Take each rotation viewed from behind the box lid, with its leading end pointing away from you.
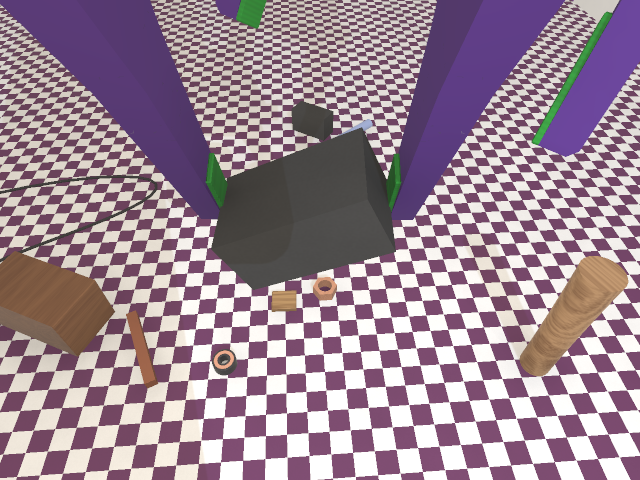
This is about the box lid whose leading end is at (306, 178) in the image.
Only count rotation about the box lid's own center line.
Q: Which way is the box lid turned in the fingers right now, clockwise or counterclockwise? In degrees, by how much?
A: Counterclockwise, 25°
